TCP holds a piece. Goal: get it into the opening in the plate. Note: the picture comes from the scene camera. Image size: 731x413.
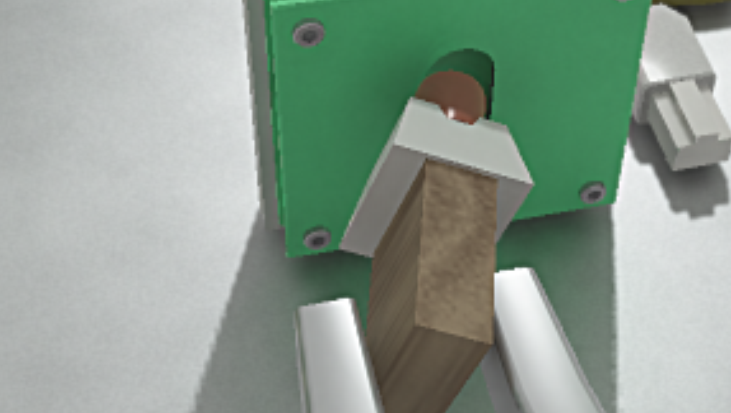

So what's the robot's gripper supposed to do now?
Swing the piece's rear end 16° right and 5° to the far side, pivoting on its tip. Twist it 19° counterclockwise, as seen from its rear end. Move the piece 3.9 mm right and 2.7 mm to the far side. Then slide it straight in.
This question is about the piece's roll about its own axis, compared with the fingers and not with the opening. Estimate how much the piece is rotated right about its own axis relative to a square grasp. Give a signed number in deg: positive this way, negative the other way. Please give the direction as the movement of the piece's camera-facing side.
19
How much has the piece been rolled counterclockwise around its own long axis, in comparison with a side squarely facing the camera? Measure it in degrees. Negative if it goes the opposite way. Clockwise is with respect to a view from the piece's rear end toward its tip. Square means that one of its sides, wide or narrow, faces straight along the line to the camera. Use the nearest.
-18
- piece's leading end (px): [439, 113]
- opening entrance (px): [458, 97]
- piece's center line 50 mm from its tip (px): [424, 358]
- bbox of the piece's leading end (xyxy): [398, 71, 482, 153]
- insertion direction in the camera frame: [-0.23, -0.76, 0.61]
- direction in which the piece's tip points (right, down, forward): [0.05, -0.77, 0.63]
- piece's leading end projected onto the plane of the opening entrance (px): [433, 94]
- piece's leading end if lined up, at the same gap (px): [465, 115]
